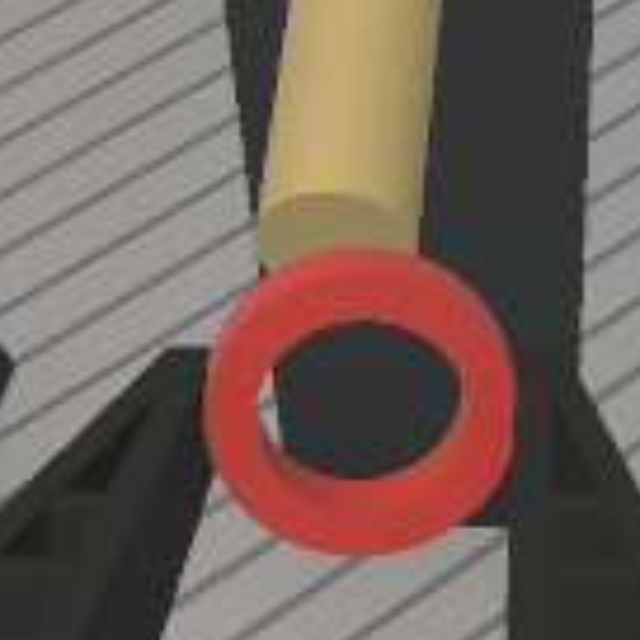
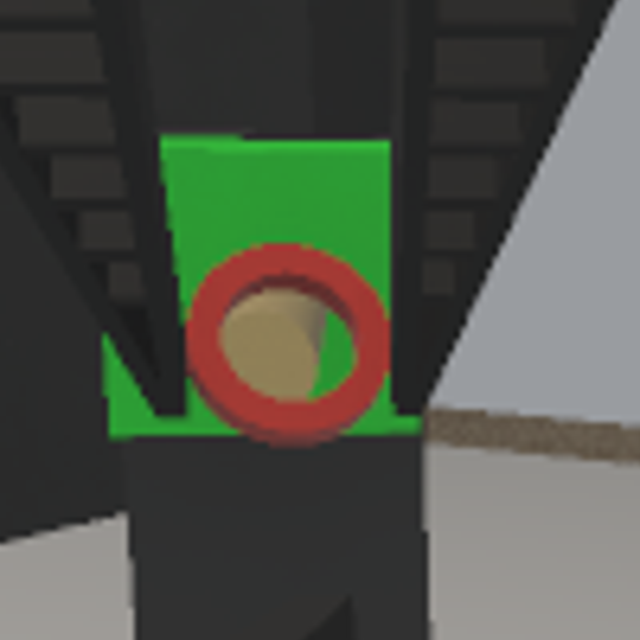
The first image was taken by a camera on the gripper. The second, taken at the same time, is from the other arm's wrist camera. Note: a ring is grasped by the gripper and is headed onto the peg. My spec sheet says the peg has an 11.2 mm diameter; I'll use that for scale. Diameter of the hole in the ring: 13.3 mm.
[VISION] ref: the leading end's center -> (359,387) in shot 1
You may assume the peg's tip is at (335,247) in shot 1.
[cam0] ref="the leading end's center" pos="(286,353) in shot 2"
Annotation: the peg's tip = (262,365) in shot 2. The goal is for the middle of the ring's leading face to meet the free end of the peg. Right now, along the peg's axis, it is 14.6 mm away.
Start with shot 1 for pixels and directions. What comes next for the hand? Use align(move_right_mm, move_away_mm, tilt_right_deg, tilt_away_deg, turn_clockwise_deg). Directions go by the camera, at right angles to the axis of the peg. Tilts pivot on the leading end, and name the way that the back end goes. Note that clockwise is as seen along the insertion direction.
align(-2.7, 3.5, -5, 28, 0)
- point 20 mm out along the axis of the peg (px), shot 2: (252,393)
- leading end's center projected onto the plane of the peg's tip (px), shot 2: (291,334)
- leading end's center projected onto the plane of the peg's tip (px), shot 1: (378,218)

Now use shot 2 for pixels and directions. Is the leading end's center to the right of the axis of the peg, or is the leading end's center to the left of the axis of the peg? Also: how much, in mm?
right, 3.2 mm

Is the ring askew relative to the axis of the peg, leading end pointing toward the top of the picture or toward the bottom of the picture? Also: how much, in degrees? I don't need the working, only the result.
down, 27°

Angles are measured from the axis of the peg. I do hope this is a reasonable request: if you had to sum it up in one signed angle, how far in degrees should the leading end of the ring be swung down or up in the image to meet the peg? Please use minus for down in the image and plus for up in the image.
+27°
